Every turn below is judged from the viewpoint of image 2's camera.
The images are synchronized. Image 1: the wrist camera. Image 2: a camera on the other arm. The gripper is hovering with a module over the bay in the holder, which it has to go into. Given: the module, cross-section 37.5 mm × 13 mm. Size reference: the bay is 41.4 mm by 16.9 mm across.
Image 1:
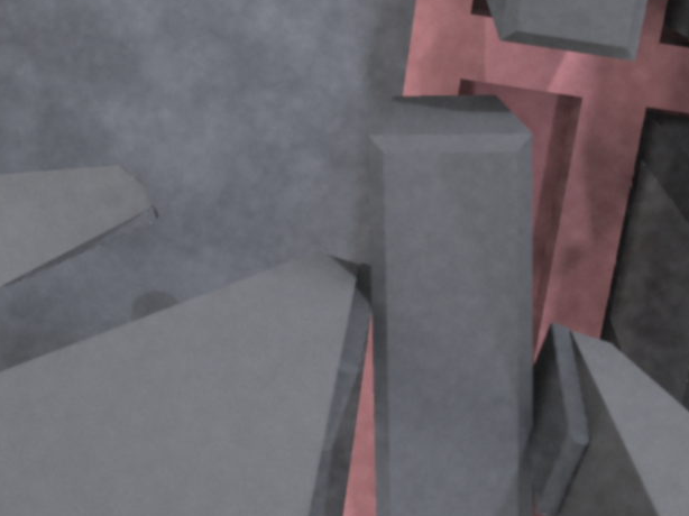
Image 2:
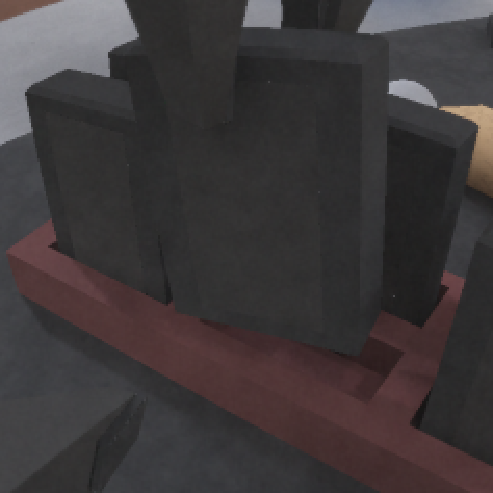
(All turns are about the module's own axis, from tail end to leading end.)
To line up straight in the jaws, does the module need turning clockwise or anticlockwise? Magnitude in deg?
Clockwise, 19°

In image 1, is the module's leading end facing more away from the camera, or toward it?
Away
